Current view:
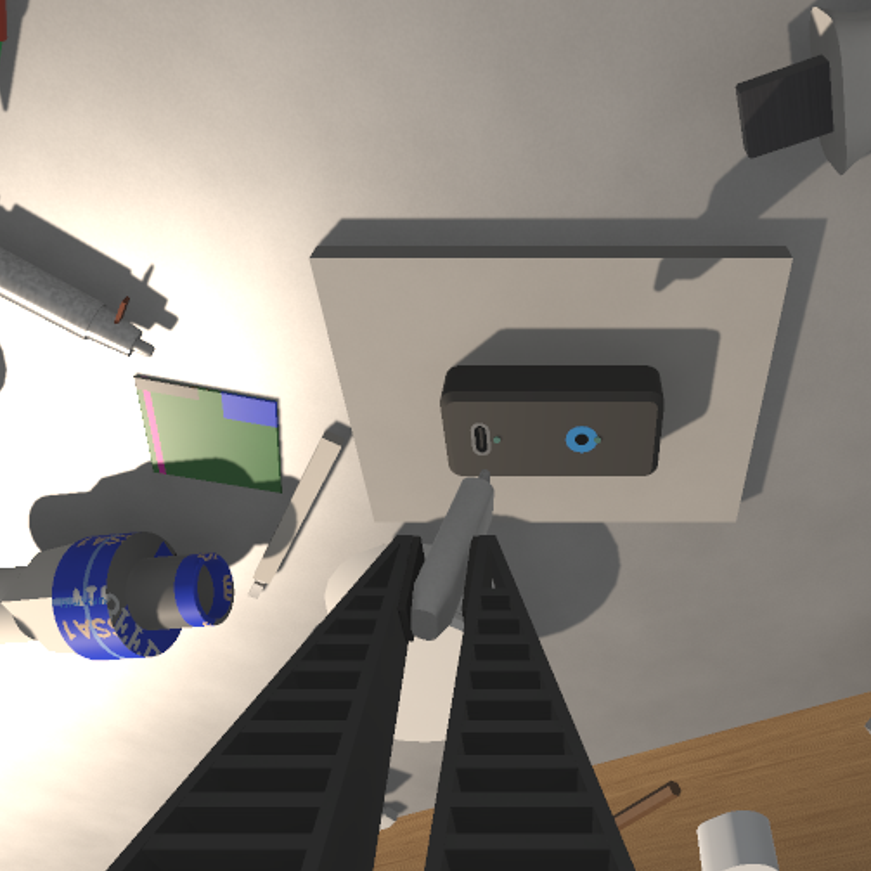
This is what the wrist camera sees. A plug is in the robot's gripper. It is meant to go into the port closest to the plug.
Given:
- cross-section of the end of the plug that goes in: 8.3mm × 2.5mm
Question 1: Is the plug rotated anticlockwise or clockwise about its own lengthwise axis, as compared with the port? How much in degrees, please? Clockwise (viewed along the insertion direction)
clockwise, 7 degrees
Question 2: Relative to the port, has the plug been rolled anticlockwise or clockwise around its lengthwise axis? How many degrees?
clockwise, 7 degrees
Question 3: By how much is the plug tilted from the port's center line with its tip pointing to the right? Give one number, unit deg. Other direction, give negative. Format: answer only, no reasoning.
11
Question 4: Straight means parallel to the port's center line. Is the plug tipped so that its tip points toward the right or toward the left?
Its tip points toward the right.
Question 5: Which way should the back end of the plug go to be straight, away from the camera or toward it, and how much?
Toward the camera, 2 degrees.
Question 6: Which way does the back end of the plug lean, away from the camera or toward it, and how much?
Away from the camera, 2 degrees.
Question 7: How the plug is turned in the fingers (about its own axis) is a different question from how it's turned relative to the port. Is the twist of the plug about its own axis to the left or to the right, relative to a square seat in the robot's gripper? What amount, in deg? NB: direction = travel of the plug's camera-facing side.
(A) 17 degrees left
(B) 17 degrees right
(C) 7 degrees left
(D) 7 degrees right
D
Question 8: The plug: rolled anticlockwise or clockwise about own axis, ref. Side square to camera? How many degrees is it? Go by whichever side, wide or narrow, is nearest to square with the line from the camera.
anticlockwise, 15 degrees
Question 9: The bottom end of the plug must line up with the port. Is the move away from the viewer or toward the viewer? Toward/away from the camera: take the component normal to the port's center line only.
away
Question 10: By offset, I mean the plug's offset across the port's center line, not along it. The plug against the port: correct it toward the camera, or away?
away
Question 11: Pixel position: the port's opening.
[480, 439]
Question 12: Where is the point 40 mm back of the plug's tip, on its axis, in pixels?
[434, 600]
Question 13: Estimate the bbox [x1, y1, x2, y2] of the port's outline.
[474, 426, 487, 452]
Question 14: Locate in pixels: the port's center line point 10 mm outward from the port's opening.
[477, 461]
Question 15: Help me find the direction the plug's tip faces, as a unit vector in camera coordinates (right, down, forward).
[0.19, -0.69, 0.70]
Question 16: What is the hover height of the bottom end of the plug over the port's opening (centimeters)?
2.5 cm
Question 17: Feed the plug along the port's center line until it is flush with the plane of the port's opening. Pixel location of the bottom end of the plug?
[492, 423]
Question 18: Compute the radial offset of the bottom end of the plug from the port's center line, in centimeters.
0.6 cm
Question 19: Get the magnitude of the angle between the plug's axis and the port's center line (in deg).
11 degrees
